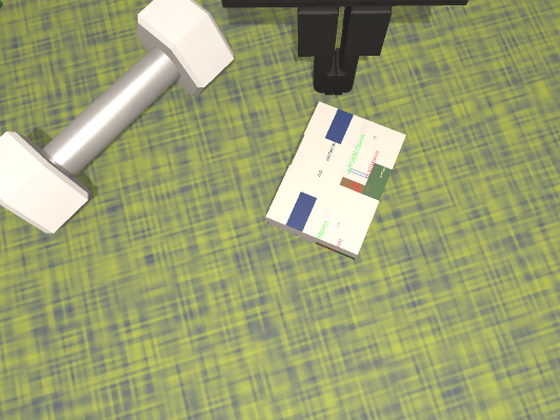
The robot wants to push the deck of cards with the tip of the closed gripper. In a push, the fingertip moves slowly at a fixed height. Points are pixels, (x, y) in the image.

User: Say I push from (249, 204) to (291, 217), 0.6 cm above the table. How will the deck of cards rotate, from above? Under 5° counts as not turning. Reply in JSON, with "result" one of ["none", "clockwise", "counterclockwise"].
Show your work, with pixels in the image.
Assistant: In the image, it goes mostly right.
The center of mass is at (336, 179).
The push's line passes below the center of mass.
Pushing right, below the center of mass, turns it counterclockwise.
Answer: {"result": "counterclockwise"}
